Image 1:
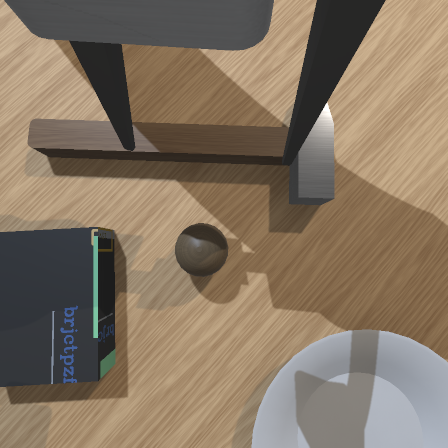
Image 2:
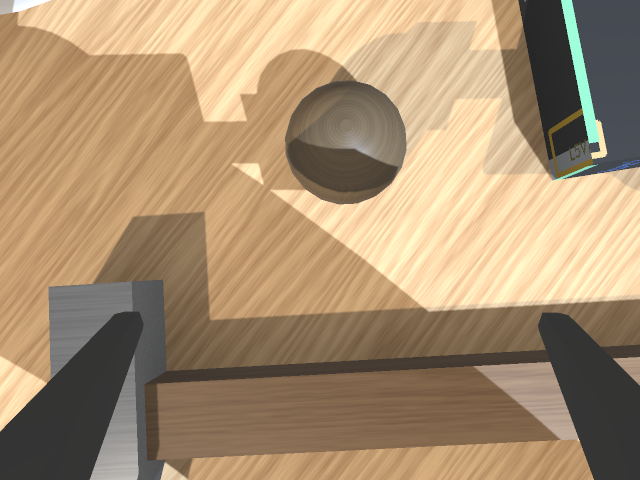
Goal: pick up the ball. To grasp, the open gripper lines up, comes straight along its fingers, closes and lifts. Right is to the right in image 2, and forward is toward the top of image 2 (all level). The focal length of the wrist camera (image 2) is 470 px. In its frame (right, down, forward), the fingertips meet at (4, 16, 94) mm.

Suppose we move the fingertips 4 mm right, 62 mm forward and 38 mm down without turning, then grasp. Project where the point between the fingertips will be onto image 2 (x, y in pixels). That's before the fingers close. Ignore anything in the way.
(349, 88)

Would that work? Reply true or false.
false

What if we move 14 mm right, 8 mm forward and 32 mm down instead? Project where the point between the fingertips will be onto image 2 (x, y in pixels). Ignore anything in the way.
(388, 277)

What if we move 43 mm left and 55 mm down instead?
(204, 300)
